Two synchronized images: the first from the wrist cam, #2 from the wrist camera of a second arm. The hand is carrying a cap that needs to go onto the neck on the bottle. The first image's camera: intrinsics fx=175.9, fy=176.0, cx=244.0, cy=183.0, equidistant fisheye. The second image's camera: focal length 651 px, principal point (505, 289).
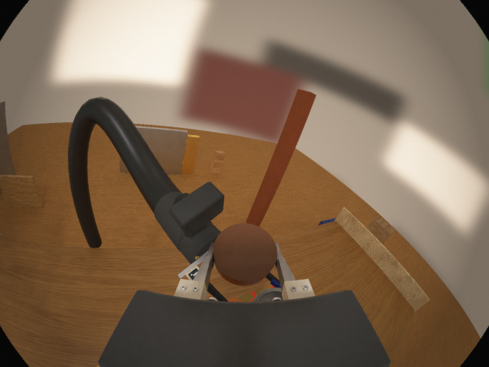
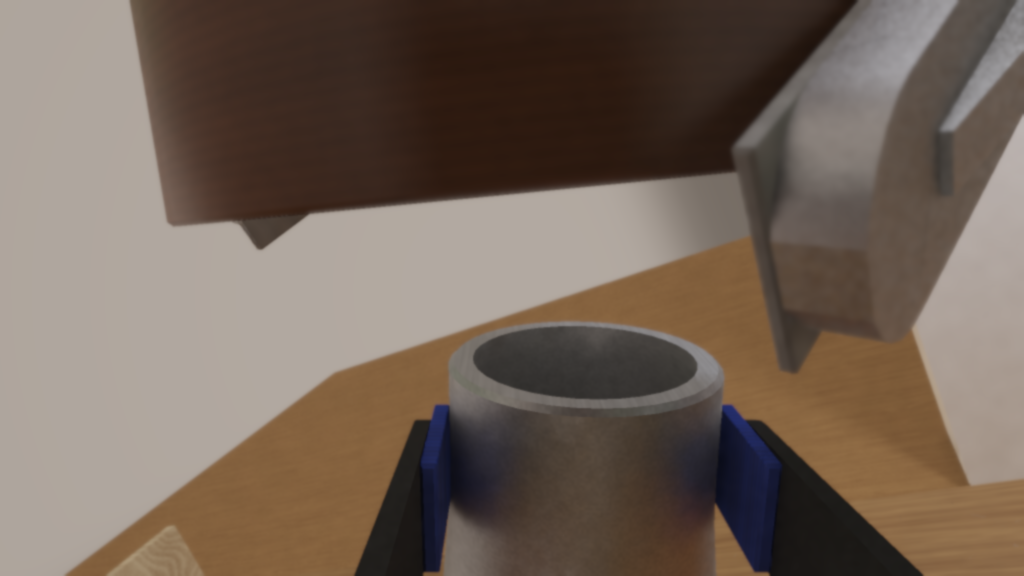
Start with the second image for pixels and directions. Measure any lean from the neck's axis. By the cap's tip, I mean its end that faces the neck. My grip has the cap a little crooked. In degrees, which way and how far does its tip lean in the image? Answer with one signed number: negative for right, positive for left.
-6°
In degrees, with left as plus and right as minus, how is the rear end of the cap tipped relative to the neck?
+6°
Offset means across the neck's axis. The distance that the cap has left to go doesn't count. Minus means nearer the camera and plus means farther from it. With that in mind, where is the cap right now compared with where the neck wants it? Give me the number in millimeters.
-52.5 mm
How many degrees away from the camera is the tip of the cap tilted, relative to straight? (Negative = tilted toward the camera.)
-4°
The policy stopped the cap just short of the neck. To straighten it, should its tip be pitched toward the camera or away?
Its tip should be pitched away from the camera.
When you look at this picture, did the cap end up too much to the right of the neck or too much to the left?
left
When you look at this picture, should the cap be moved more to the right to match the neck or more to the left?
right
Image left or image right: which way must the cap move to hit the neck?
Image right
